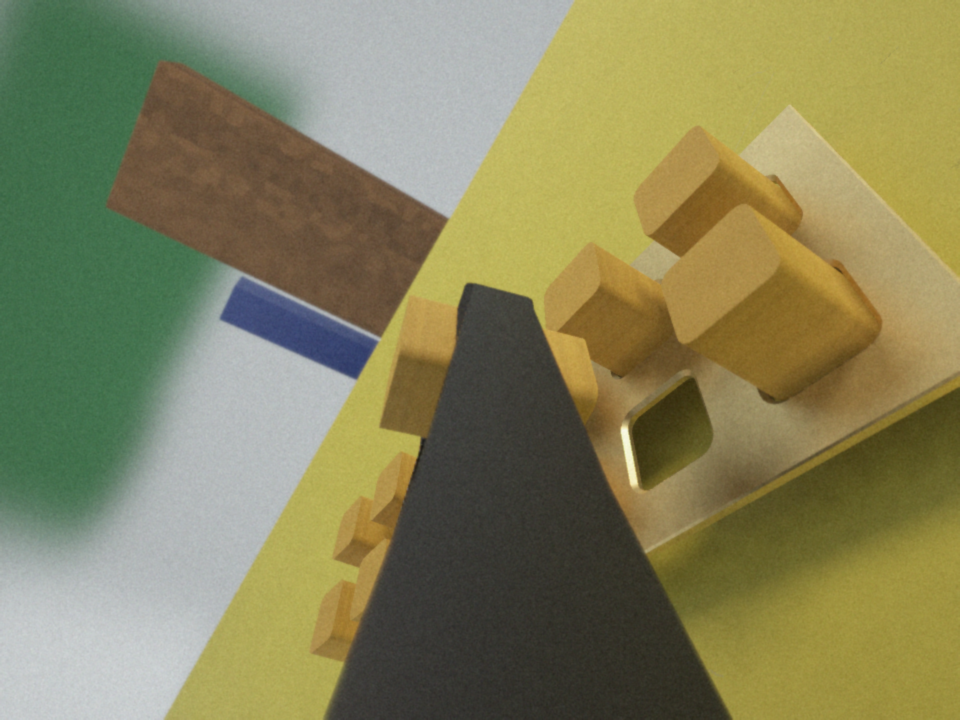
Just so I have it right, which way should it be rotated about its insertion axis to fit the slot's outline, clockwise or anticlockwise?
Clockwise
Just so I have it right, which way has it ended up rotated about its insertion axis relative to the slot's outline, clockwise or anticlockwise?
Anticlockwise
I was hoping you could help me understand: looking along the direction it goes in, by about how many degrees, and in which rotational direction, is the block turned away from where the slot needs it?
7° counterclockwise
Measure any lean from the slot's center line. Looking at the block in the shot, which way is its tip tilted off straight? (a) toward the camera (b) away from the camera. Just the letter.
a
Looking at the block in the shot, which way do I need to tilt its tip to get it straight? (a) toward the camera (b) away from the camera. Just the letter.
b
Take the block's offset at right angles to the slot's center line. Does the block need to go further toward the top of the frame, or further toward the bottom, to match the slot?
Further toward the top
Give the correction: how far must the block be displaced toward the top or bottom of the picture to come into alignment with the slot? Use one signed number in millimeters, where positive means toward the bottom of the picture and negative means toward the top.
-3.2 mm
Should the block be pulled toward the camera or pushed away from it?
pushed
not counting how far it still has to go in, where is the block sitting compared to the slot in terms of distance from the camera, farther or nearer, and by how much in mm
nearer, 0.9 mm
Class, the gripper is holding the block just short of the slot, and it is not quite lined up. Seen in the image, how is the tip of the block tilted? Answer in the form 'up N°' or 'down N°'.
up 13°
